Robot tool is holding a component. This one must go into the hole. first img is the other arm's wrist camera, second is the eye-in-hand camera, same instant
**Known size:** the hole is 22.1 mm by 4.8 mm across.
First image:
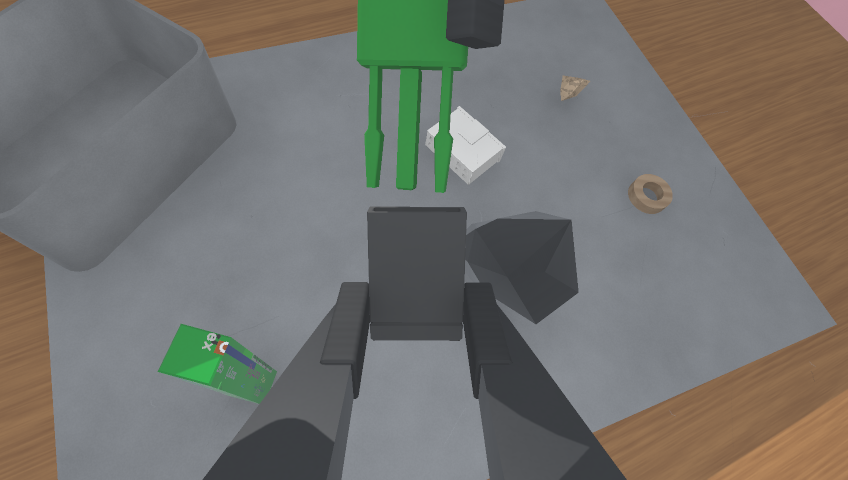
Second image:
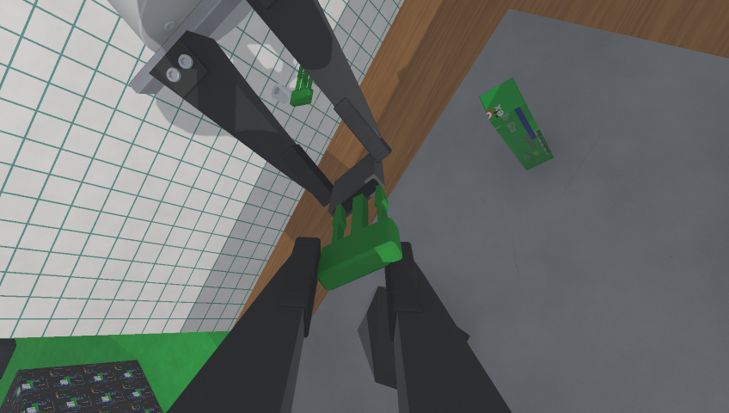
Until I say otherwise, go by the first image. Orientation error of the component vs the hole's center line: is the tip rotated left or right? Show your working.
Tip at (406, 189)
30 mm back along its center line: (411, 60)
If it were straight, that would be at (406, 58)
The difference has a component of 5.8 px right
At about 4.33 px/mm, that's 5.8 / 4.33 = 1.3 mm
Its tail end leans asin(1.3 / 30) = 2° that way, so its tip points left
Answer: Left
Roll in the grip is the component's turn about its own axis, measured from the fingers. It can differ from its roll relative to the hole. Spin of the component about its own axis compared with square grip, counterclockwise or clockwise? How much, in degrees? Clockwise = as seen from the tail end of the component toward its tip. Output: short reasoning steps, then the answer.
Across its tip, its midline runs from (368, 186) to (444, 192)
Square in the fingers, that would run from (380, 185) to (435, 193)
So it's rolled about 32° counterclockwise
Answer: Counterclockwise, 32°
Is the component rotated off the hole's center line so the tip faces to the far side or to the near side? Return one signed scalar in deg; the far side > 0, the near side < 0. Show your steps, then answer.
If it were straight, the component would be seen about 81° from end-on
It's seen about 84° from end-on
Its tail end leans 84 - 81 = 3° to the far side, so its tip points to the near side
Answer: -3
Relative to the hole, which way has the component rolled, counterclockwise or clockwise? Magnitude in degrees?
Clockwise, 12°
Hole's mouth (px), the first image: (417, 209)
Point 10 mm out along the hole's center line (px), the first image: (417, 169)
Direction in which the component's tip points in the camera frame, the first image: [-0.05, 0.97, 0.22]
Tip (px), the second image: (360, 199)
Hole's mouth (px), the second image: (356, 199)
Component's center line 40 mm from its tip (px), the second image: (359, 261)
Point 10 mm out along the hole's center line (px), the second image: (355, 209)
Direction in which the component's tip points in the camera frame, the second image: [0.00, -0.48, 0.88]
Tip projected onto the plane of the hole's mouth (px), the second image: (360, 194)
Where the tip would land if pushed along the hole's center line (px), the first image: (406, 209)
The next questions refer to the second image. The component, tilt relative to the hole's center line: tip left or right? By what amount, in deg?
Left, 1°
